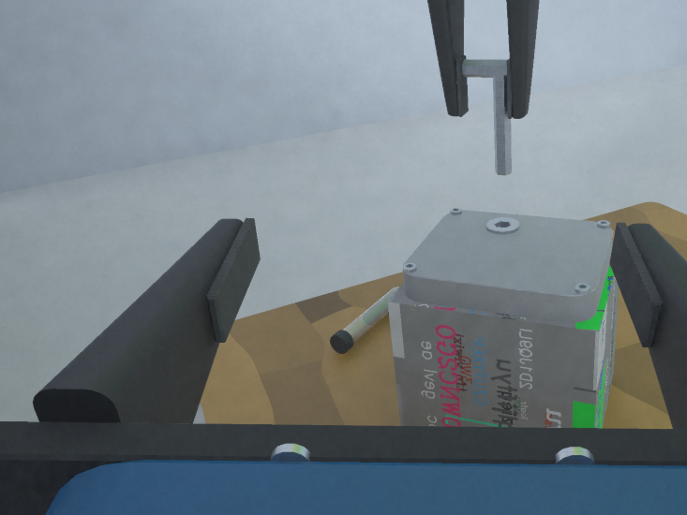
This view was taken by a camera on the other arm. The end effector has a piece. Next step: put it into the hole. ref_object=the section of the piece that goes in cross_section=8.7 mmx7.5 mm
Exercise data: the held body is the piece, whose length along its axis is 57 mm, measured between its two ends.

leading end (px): (503, 173)
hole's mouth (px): (502, 223)
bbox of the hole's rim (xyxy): [494, 220, 510, 227]
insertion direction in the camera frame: [0.06, 0.91, 0.42]
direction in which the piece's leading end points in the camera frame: [0.06, 0.91, 0.42]
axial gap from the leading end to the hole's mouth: 26.1 mm
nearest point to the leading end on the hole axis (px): (501, 176)
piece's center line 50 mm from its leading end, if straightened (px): (501, 74)
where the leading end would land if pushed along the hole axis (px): (504, 219)
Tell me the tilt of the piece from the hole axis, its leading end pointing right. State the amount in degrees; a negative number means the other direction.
0.0
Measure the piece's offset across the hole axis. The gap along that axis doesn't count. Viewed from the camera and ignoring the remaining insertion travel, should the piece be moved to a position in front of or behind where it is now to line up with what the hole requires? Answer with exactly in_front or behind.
in_front
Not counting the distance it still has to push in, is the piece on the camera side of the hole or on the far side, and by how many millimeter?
On the far side, 4.9 mm.
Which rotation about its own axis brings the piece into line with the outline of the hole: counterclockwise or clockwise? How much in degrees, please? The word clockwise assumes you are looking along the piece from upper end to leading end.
Unclear from this view: probably between 5.0° clockwise and 23.0° counterclockwise. A closer look or another angle would help.
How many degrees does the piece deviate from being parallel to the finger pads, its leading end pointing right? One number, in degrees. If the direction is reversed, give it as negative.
0.0
